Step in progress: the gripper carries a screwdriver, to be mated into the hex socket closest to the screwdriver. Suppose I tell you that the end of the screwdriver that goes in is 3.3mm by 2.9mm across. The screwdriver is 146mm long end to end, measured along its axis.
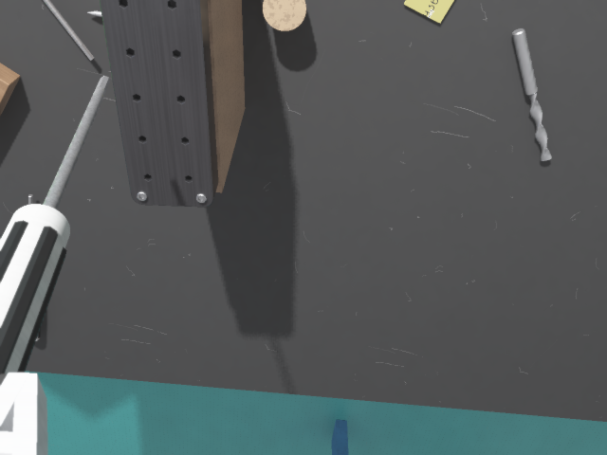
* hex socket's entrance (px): [130, 53]
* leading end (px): [105, 79]
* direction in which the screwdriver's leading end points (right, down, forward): [-0.10, -0.59, 0.80]
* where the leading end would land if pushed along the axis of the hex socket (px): [133, 47]
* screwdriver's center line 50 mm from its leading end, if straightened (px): [49, 144]
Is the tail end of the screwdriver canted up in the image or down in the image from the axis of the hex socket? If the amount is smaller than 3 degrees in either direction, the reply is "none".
none
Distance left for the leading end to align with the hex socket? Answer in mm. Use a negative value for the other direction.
1.7
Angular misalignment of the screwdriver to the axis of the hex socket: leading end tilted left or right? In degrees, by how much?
left, 8 degrees
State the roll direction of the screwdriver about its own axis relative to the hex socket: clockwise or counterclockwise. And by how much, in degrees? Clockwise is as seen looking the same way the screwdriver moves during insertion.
Hard to tell from this view: probably between 20 degrees clockwise and 9 degrees counterclockwise. I'd look again from closer, or from another side.
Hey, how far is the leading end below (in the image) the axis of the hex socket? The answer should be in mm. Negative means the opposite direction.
-2.4
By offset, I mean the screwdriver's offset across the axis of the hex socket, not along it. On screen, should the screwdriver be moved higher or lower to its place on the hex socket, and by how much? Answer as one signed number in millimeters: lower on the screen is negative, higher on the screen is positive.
-2.4 mm
